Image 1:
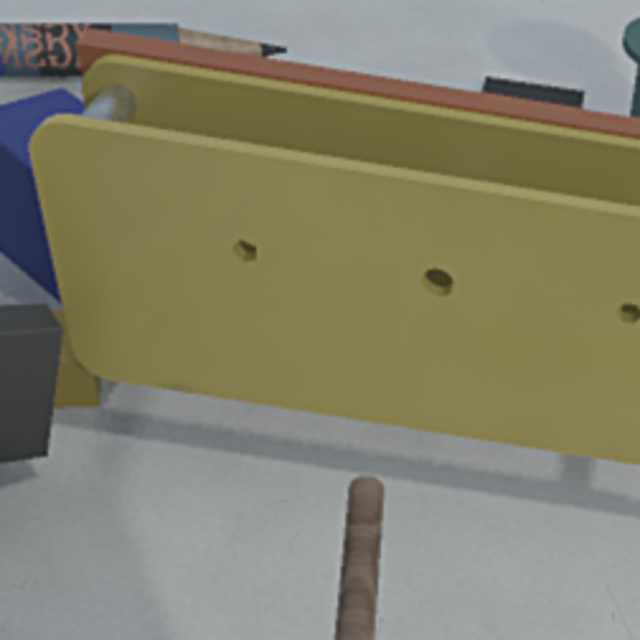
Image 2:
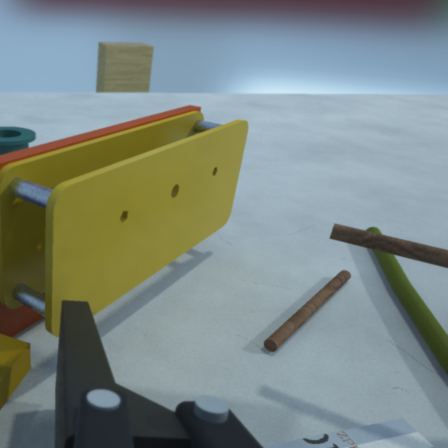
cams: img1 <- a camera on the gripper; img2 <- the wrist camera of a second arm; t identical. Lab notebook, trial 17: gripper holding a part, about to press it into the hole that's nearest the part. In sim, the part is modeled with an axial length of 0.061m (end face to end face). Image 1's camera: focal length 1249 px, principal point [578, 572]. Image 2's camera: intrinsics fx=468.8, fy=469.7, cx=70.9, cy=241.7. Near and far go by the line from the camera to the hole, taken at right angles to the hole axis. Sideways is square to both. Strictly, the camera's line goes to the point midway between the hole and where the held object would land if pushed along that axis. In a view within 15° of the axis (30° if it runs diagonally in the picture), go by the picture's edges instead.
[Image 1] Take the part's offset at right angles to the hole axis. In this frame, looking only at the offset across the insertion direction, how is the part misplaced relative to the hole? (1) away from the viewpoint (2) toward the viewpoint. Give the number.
2
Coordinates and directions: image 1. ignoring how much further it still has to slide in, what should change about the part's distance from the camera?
make it farther
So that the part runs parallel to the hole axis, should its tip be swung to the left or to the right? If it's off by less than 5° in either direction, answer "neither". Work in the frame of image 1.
right
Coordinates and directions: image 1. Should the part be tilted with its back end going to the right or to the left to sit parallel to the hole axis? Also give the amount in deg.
9° left
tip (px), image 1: [366, 488]
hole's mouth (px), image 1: [437, 282]
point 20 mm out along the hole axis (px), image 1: [408, 369]
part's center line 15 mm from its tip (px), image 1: [358, 587]
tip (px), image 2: [331, 230]
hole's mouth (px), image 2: [175, 191]
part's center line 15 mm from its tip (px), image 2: [400, 247]
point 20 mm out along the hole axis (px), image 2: [236, 209]
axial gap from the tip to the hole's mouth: 45.2 mm
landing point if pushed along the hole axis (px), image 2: [176, 185]
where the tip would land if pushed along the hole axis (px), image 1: [439, 270]
